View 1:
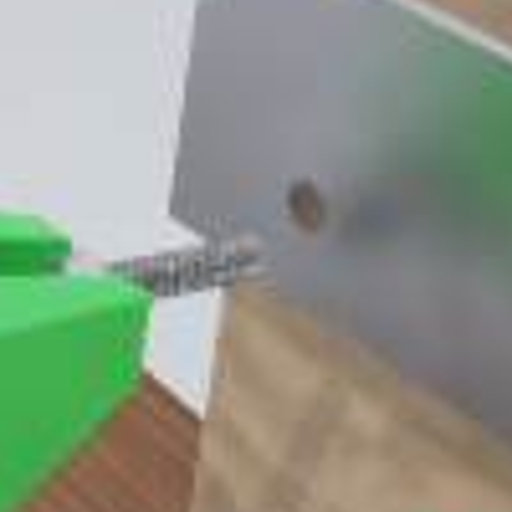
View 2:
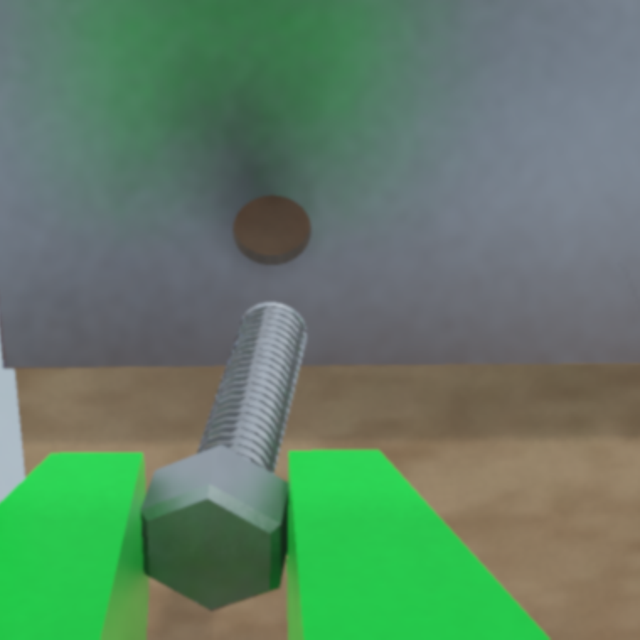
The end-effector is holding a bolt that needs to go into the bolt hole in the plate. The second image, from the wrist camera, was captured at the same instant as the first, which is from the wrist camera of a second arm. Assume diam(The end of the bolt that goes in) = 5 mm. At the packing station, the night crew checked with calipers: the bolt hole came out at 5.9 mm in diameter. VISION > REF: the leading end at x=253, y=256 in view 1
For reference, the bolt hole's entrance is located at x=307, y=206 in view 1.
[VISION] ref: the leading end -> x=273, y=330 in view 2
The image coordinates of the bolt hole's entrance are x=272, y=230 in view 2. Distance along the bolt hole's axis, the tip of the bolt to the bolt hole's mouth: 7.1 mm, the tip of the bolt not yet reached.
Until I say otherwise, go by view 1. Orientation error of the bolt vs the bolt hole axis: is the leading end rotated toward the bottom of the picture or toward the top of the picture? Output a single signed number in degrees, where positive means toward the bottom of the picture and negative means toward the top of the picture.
7
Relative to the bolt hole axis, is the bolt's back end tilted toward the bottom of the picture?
No
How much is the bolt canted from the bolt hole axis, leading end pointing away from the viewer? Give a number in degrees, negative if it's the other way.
-7
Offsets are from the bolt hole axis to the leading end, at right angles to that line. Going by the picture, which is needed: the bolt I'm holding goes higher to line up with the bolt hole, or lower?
higher
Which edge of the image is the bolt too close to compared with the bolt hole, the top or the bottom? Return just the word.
bottom
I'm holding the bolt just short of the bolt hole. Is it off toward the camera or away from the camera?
It's off away from the camera.
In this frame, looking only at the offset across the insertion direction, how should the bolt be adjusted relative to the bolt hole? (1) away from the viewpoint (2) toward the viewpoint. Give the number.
2
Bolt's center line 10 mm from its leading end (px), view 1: x=173, y=273
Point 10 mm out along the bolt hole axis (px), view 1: x=238, y=229
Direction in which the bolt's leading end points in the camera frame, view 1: [0.93, -0.16, 0.33]
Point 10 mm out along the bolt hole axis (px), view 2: x=274, y=298
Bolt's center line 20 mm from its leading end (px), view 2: x=221, y=511
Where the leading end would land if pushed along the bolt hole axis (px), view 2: x=272, y=280
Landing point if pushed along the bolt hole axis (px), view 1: x=302, y=239
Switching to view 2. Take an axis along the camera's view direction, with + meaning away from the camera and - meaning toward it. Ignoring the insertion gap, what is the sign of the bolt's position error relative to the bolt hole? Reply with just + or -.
+
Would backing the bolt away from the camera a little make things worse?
Yes
